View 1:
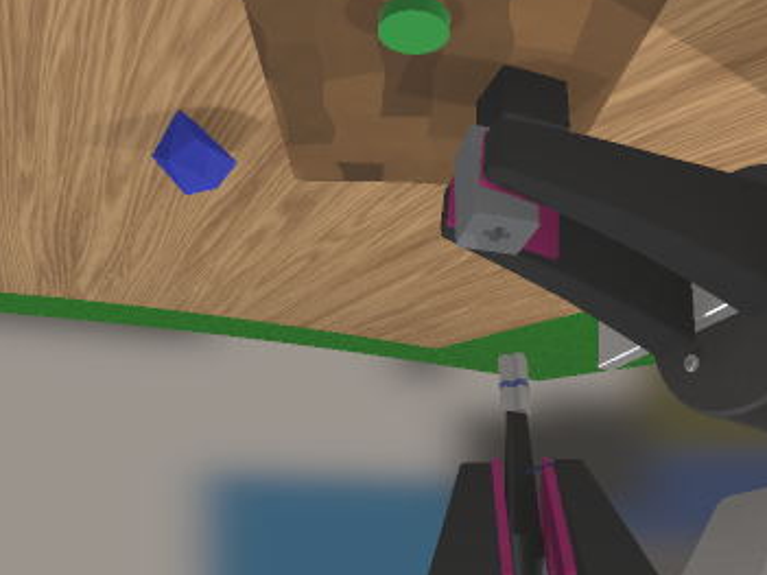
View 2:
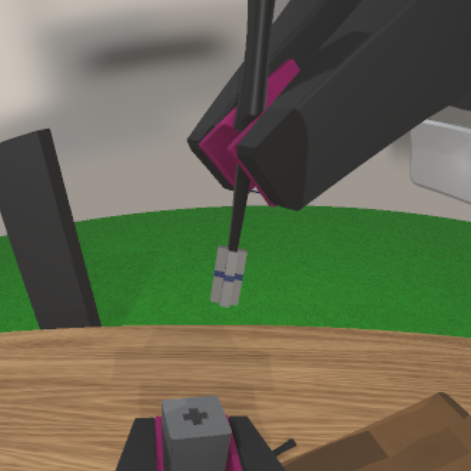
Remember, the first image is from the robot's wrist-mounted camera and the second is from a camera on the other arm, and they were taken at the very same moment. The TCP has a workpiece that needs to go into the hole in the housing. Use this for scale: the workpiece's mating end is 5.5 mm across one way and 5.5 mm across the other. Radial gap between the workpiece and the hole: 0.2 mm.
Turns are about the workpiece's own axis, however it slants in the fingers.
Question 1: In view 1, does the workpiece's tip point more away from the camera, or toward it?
away
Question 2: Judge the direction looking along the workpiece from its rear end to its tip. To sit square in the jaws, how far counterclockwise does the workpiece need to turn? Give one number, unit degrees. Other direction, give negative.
32
